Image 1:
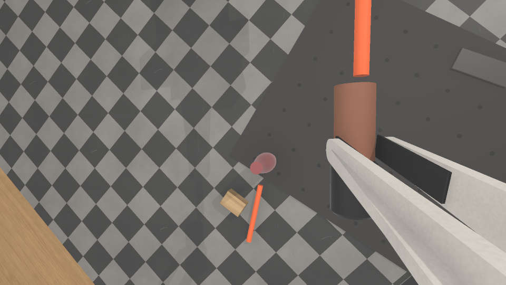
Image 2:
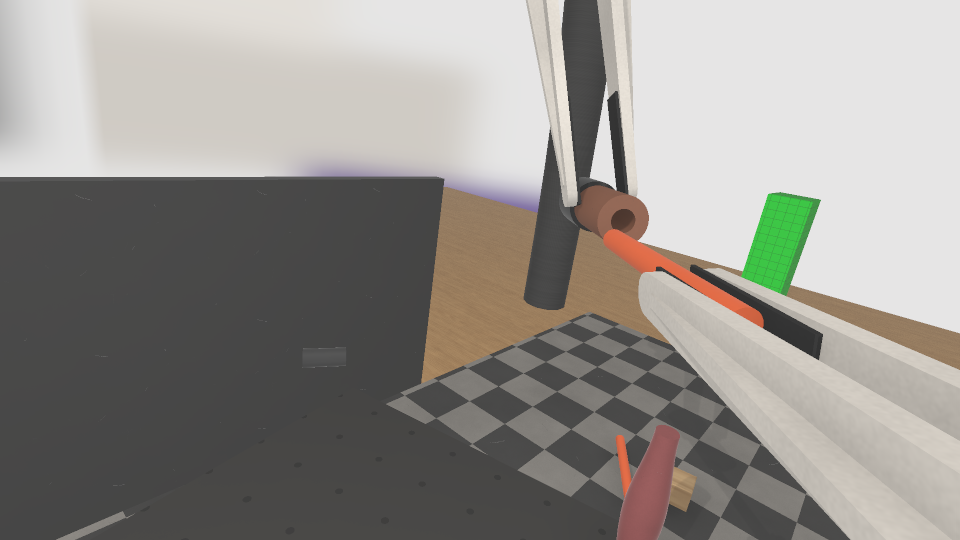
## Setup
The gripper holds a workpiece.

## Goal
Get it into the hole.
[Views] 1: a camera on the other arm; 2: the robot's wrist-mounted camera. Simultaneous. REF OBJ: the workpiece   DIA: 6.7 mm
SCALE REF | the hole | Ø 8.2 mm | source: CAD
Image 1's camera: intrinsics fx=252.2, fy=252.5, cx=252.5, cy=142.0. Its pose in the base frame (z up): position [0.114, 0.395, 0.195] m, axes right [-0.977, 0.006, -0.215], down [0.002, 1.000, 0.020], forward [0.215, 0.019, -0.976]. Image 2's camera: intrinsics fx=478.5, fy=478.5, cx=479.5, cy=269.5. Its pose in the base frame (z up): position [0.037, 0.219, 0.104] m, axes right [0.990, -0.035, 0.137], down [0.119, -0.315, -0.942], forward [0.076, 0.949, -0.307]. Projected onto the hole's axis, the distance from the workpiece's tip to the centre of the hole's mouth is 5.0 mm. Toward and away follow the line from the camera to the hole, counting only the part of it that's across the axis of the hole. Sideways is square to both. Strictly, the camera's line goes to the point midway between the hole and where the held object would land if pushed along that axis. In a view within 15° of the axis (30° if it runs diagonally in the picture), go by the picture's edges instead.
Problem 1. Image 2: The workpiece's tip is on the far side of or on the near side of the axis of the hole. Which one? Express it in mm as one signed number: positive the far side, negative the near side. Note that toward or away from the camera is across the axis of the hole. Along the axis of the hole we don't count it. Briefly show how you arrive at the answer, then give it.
Image 2: leading end at (613, 239), hole at (623, 221)
Image 1: leading end at (361, 75), hole at (354, 85)
Let g be the gap along the axis, d the offset away from image 2's camera, and s the offset downward in image 2
s ≈ 6.6 mm
In image 2 it looks 0.2 mm out along the axis: 0.36 g + 0.93 d - 0.05 s = 0.2
In image 1 it looks 4.1 mm out along the axis: 0.99 g - 0.03 d - 0.13 s = 4.1
Solving: g = 5.0 mm, d = -1.4 mm
Answer: -1.4

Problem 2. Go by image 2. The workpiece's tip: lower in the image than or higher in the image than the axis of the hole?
lower

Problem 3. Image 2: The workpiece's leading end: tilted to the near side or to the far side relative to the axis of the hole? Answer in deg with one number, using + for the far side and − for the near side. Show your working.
If it were straight, the workpiece would be seen about 21° from end-on
It's seen about 21° from end-on
Its back end leans 21 - 21 = 0°
Answer: 0
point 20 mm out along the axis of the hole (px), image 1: (355, 38)
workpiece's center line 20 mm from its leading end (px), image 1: (362, 30)
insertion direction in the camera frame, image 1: [0.02, 1.00, 0.07]
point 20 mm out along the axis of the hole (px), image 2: (645, 232)
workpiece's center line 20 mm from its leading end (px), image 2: (634, 253)
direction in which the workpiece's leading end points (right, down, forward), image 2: [-0.03, -0.26, 0.97]
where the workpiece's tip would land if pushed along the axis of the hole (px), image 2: (608, 236)
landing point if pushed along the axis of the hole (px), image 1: (360, 86)
